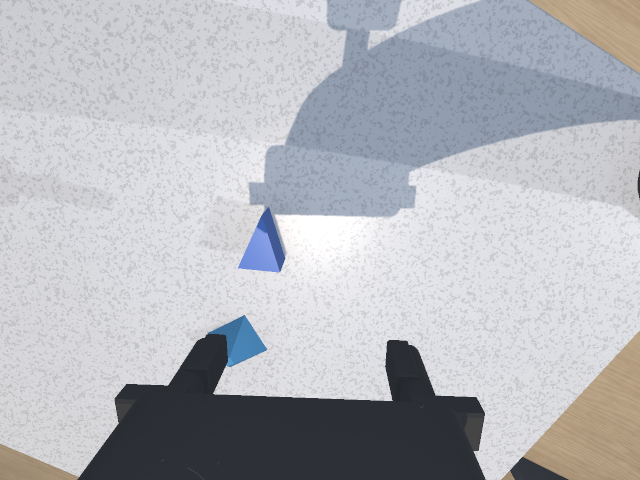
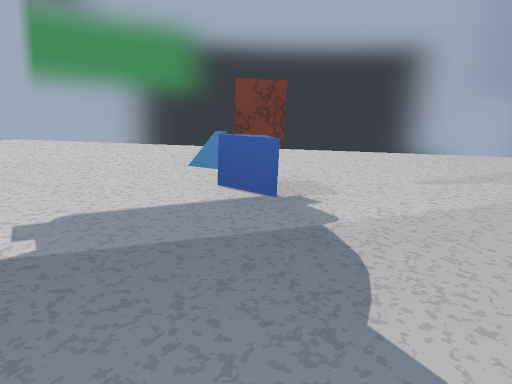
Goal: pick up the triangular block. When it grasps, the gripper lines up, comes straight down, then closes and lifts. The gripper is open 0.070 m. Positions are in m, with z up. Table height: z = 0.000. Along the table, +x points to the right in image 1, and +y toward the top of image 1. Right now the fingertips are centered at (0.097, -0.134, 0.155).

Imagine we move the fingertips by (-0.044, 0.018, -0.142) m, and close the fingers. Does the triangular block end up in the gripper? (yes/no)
yes
